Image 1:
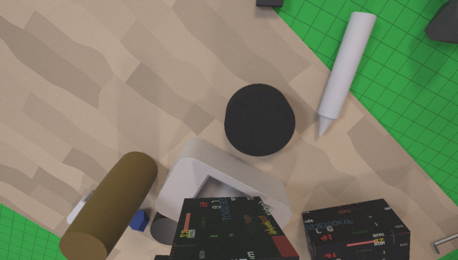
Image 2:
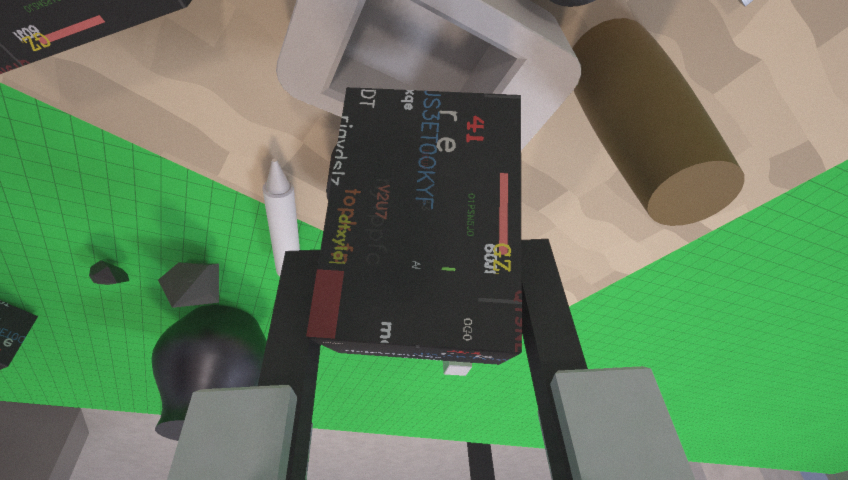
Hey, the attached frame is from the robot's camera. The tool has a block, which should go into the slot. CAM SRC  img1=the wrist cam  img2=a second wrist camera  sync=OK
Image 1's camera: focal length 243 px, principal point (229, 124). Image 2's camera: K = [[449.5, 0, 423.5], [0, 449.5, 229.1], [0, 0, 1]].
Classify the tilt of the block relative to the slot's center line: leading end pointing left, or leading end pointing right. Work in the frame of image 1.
left
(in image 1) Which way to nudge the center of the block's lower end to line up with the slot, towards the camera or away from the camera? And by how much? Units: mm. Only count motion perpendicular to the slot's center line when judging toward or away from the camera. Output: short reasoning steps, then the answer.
Image 1: leading end at (222, 224), slot at (227, 211)
Image 2: leading end at (433, 126), slot at (421, 76)
Let g be the gap along the axis, d the offset away from image 1's camera, and s the offset to the right in image 1
s ≈ -3.0 mm
In image 1 it looks 8.0 mm out along the axis: 0.68 g + 0.74 d + 0.01 s = 8.0
In image 2 it looks 15.4 mm out along the axis: 0.49 g - 0.86 d - 0.08 s = 15.4
Solving: g = 19.1 mm, d = -6.7 mm
=> away, 6.7 mm
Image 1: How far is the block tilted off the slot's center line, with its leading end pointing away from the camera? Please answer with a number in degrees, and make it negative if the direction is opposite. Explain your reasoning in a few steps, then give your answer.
If it were straight, the block would be seen about 45° from end-on
It's seen about 24° from end-on
Its back end leans 45 - 24 = 21° towards the camera, so its leading end points away from the camera
=> +21
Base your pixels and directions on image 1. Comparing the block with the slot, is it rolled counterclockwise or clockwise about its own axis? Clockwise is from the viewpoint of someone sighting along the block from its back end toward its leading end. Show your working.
Across its leading end, its midline runs from (184, 225) to (258, 222)
Matched to the slot, that would run from (189, 206) to (254, 240)
So it's rolled about 30° counterclockwise
=> counterclockwise
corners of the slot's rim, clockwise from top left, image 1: (209, 177), (271, 208), (243, 241), (184, 214)
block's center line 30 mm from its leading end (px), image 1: (226, 248)
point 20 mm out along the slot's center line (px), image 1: (226, 232)
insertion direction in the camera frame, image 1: [0.03, -0.39, 0.92]
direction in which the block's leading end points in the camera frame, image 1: [-0.10, -0.03, 0.99]
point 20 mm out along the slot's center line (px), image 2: (424, 110)
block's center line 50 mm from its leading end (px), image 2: (421, 277)
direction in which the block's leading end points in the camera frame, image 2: [0.07, -0.93, 0.35]
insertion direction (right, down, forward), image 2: [-0.05, -0.75, 0.66]
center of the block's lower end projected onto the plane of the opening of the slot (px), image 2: (430, 93)
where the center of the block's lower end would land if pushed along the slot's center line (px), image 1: (223, 204)
